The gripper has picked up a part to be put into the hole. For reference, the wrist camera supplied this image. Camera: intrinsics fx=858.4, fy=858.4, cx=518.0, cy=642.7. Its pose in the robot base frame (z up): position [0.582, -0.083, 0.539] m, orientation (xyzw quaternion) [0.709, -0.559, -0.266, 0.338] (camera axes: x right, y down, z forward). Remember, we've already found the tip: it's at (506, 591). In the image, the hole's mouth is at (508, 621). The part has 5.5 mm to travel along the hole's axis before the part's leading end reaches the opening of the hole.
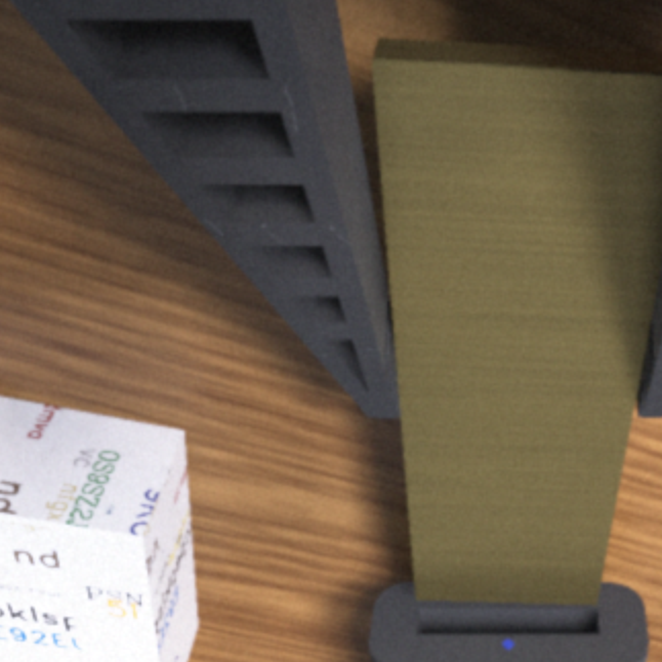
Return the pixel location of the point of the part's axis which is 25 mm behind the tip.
(511, 504)
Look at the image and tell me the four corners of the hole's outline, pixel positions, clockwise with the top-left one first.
(419, 608), (597, 608), (599, 634), (416, 634)
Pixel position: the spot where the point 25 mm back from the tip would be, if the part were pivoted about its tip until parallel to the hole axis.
(505, 498)
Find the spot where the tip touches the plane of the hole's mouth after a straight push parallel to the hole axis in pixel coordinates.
(507, 609)
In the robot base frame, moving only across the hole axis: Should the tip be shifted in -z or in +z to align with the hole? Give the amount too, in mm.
3.3 mm +z
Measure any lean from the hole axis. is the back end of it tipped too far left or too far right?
right
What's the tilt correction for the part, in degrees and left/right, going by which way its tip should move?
2.5° right
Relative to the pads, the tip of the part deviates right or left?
Left
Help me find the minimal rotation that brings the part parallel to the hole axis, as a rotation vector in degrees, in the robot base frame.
[-1, 3, 3]
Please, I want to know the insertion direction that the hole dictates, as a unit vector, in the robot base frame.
[-0.97, -0.23, 0.00]
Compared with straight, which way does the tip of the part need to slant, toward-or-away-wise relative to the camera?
Toward the camera
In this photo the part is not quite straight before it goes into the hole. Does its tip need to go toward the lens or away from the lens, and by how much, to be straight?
Toward the lens, 3.1°
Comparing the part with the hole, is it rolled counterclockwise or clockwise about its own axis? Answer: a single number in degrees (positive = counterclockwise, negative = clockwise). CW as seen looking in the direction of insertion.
0.0
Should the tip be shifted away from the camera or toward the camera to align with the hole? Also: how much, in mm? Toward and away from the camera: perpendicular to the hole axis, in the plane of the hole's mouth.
3.3 mm toward
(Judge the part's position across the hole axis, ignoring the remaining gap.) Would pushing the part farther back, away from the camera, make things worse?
Yes
